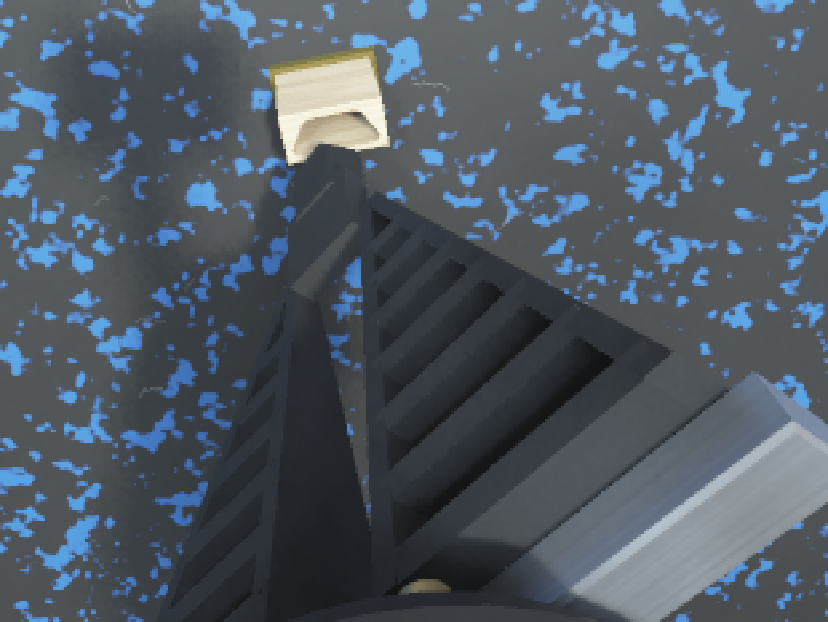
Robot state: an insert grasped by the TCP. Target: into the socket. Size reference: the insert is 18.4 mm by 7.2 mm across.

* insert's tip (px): (318, 153)
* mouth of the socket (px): (334, 132)
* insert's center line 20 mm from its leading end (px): (324, 199)
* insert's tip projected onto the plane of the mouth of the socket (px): (317, 148)
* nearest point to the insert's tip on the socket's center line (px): (335, 137)
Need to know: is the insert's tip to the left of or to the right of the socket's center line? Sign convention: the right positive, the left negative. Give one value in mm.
-4.5
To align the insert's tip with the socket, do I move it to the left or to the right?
right
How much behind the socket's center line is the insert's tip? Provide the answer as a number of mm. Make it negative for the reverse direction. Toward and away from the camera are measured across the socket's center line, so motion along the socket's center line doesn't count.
3.6
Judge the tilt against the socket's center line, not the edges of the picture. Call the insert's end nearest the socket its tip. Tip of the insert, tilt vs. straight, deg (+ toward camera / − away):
-2°
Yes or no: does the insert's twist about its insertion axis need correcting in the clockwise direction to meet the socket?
Yes
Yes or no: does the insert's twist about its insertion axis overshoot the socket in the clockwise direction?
No
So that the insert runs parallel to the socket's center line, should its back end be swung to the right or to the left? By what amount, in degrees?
0°
